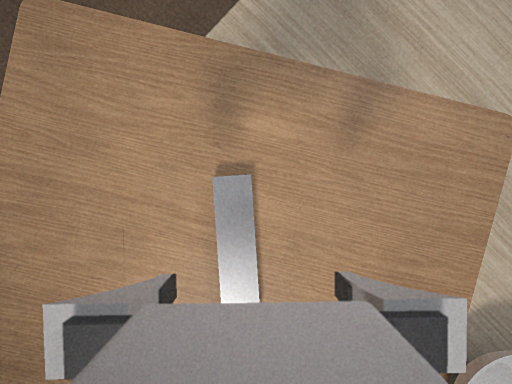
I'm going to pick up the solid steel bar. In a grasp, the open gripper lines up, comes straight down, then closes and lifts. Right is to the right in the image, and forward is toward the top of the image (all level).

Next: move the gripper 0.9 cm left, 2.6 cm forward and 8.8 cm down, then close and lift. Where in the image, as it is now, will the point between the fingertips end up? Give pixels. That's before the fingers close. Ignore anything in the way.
[245, 217]

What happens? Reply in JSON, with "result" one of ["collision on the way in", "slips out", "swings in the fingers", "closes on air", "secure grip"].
{"result": "secure grip"}

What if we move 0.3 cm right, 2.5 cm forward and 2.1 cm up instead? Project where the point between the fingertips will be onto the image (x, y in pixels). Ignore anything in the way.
[262, 248]

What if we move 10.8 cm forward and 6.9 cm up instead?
[256, 1]

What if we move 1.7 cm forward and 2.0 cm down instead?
[255, 246]

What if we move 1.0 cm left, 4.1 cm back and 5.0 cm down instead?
[241, 313]

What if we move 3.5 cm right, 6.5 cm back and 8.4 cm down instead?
[294, 320]

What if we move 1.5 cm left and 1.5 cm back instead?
[229, 310]

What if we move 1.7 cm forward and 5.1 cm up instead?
[256, 292]

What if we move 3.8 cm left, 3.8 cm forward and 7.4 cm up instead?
[116, 250]
